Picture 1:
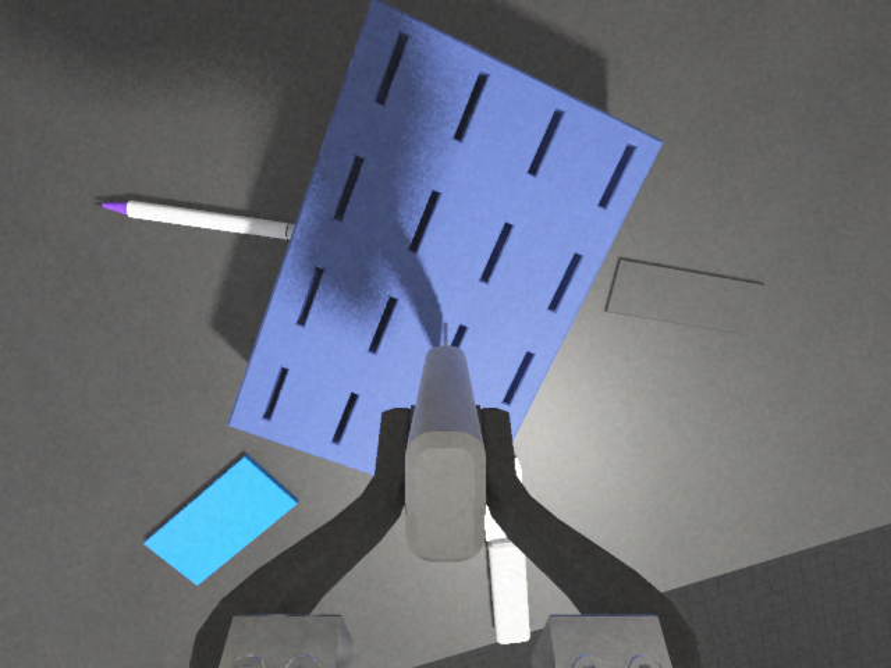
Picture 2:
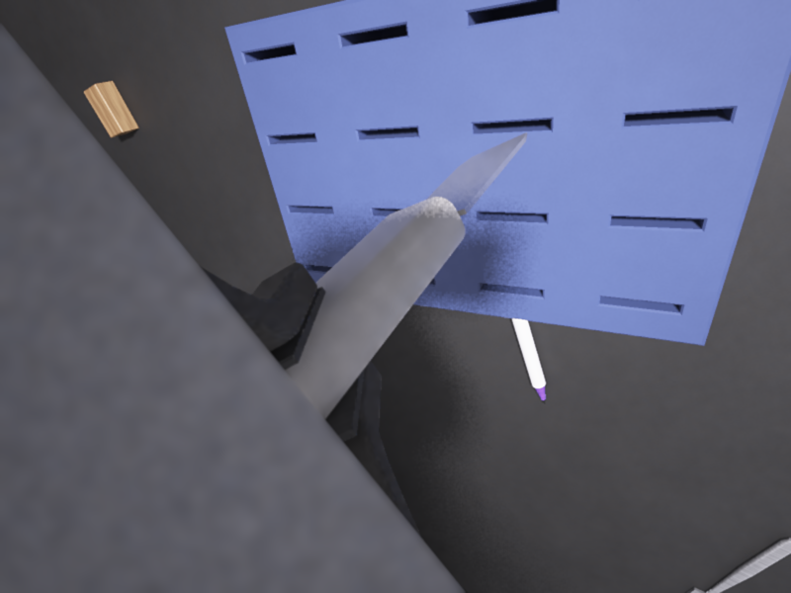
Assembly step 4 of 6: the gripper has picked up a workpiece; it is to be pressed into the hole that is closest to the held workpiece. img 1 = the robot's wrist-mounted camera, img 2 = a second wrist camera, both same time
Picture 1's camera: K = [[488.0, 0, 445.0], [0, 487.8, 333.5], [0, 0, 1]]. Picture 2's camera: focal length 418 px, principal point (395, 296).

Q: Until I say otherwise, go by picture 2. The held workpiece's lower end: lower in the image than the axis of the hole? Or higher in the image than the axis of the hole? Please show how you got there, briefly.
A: Tip at (498, 146), hole at (510, 127)
Gap along the axis ≈ 6.2 mm
Pushed straight in, it lands at (502, 141)
Its miss has a component of 14.7 px down in the image
Scale that way ≈ 2.95 px/mm
Offset = 14.7 / 2.95 = 5.0 mm
Answer: Lower
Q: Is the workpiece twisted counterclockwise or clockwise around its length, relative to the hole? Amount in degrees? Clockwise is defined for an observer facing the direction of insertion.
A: 23 deg counterclockwise
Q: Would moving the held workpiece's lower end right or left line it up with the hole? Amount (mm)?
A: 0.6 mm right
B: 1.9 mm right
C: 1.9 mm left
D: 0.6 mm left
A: B
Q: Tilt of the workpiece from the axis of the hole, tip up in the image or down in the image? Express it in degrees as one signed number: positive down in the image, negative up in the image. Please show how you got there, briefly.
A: Tip at (498, 146)
50 mm back along its center line: (437, 212)
If it were straight, that would be at (450, 197)
The difference has a component of 18.3 px down in the image
At about 3.52 px/mm, that's 18.3 / 3.52 = 5.2 mm
Its rear end leans asin(5.2 / 50) = 6° that way, so its tip points up in the image
Answer: -6
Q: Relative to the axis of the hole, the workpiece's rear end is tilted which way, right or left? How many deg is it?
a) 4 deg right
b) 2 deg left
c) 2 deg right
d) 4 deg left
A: d
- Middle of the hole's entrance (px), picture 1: (451, 352)
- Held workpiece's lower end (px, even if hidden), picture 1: (445, 347)
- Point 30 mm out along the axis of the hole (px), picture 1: (456, 375)
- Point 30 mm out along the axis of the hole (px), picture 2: (487, 151)
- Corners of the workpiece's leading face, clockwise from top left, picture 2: (472, 156), (526, 132), (526, 134), (473, 158)
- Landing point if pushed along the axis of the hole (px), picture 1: (444, 343)
